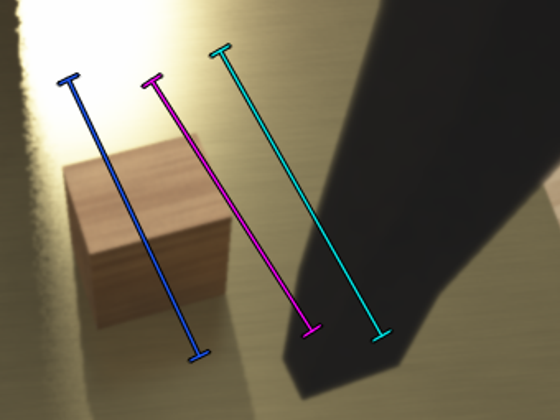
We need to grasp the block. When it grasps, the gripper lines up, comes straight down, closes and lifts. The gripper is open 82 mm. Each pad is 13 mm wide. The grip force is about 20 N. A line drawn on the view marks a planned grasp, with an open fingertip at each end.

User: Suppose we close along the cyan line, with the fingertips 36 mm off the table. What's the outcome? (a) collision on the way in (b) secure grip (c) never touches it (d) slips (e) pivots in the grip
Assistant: c
